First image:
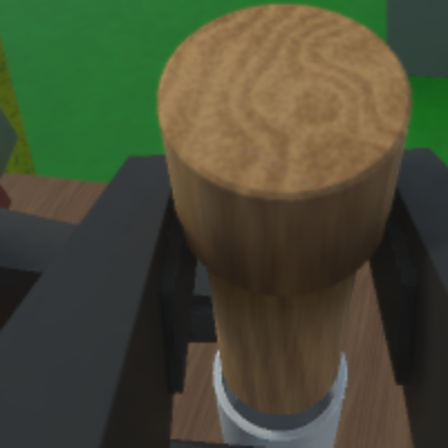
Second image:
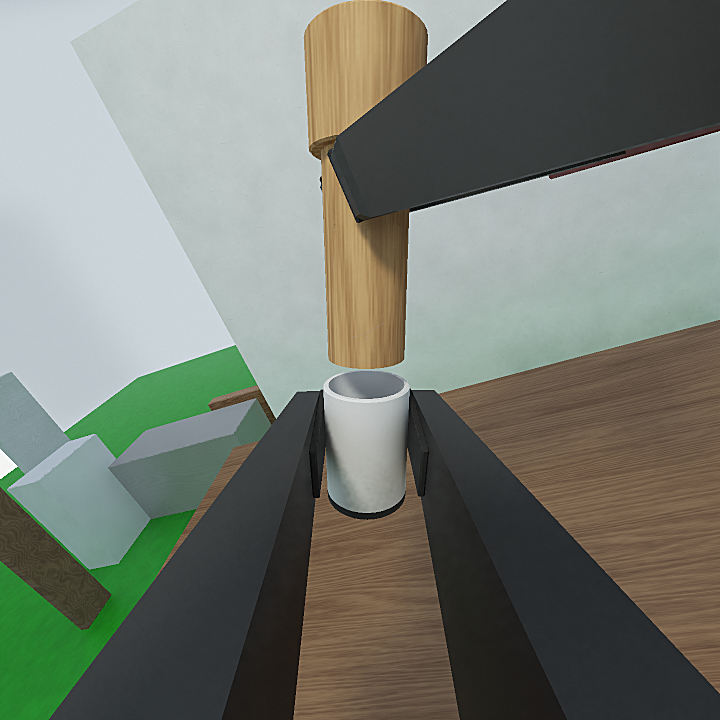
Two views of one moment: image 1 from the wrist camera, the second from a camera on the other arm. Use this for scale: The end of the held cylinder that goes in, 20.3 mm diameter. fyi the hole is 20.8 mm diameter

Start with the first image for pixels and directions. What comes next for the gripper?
It's lined up and straight, so push it straight in.
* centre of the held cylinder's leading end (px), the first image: (280, 352)
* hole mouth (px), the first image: (280, 369)
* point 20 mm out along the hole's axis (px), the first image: (281, 322)
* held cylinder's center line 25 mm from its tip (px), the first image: (281, 285)
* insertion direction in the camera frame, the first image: [-0.02, 0.65, 0.76]
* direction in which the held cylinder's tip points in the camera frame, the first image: [-0.02, 0.65, 0.76]
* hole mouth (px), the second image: (366, 383)
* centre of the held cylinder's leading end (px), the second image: (366, 356)
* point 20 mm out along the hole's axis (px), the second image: (366, 310)
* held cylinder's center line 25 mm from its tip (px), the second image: (366, 259)
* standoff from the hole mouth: 7.7 mm
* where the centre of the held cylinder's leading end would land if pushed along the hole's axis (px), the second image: (366, 383)
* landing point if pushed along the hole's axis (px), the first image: (280, 369)
